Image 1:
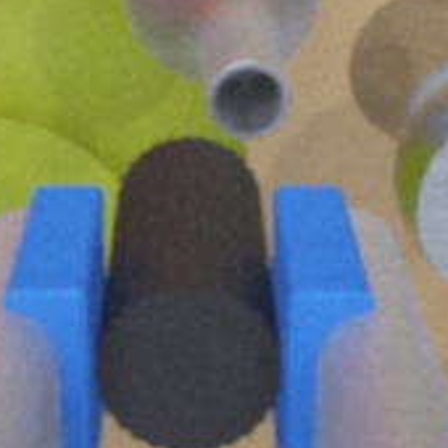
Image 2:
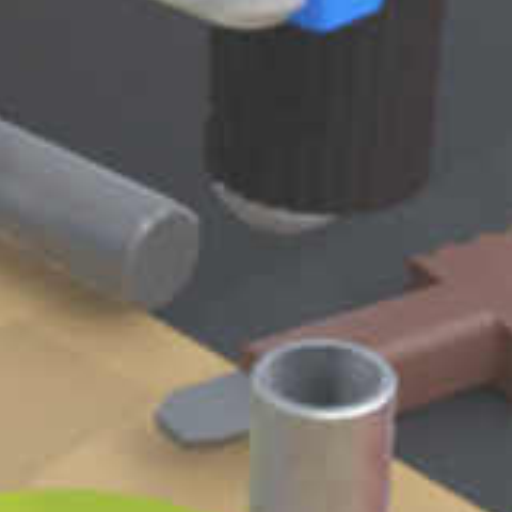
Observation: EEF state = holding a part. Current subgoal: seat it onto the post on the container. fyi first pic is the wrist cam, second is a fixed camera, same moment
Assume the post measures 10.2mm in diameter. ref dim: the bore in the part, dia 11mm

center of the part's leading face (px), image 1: [189, 202]
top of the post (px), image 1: [249, 101]
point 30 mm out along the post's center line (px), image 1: [277, 221]
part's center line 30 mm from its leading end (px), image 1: [188, 359]
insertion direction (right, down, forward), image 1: [-0.04, -0.25, 0.97]
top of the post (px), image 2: [323, 375]
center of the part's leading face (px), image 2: [316, 163]
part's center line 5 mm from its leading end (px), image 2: [321, 101]
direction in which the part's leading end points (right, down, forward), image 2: [-0.05, 0.90, 0.43]
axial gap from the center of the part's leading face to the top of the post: 11 mm
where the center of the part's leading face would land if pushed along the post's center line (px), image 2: [311, 297]
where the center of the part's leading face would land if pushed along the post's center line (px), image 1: [185, 160]
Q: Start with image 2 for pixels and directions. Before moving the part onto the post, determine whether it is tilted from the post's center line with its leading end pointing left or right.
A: left
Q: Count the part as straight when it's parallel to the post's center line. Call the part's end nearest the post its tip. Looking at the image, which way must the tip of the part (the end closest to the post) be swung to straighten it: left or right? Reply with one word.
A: right
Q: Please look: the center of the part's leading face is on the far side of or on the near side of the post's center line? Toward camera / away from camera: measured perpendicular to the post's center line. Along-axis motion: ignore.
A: far side
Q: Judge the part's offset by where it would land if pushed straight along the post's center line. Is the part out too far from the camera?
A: Yes
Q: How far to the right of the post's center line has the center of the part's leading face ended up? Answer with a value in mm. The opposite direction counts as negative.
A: -1
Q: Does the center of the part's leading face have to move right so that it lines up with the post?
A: yes
